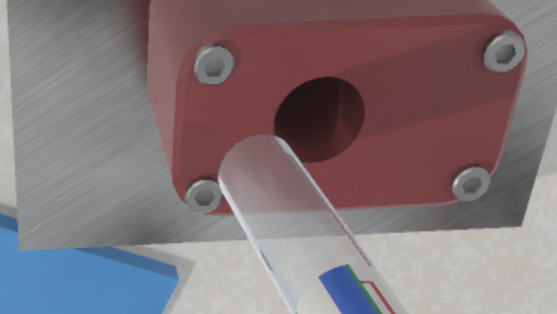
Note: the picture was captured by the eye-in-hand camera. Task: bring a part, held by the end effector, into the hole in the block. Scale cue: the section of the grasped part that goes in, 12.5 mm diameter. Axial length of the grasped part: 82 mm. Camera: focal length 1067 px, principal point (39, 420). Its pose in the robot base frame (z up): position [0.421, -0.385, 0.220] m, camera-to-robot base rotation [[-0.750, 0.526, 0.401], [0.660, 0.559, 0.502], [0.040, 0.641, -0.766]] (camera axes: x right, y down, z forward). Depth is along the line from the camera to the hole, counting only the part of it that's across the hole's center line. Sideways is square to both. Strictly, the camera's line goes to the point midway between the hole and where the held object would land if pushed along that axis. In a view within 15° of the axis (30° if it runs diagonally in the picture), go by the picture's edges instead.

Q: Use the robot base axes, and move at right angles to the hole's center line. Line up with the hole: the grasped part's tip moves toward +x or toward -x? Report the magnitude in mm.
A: 11.4 mm -x

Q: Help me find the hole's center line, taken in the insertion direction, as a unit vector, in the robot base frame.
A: [0.00, 0.00, -1.00]

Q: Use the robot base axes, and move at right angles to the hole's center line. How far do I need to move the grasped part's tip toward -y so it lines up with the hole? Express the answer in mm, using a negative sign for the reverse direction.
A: -6.0

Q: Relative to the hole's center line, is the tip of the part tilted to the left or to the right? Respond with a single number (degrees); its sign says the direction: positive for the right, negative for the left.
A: -5

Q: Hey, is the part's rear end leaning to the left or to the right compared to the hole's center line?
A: Right
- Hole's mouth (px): (319, 120)
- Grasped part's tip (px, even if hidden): (254, 168)
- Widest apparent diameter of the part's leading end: 73 px
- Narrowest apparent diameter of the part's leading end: 59 px
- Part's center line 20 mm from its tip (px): (293, 229)
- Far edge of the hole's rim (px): (335, 156)
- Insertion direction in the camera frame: [-0.04, -0.64, 0.77]
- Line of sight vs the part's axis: 32 degrees
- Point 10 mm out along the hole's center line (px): (334, 147)
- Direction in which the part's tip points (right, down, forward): [-0.13, -0.63, 0.77]
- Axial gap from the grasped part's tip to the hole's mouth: 10.5 mm
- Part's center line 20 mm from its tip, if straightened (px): (281, 231)
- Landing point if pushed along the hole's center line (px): (242, 139)
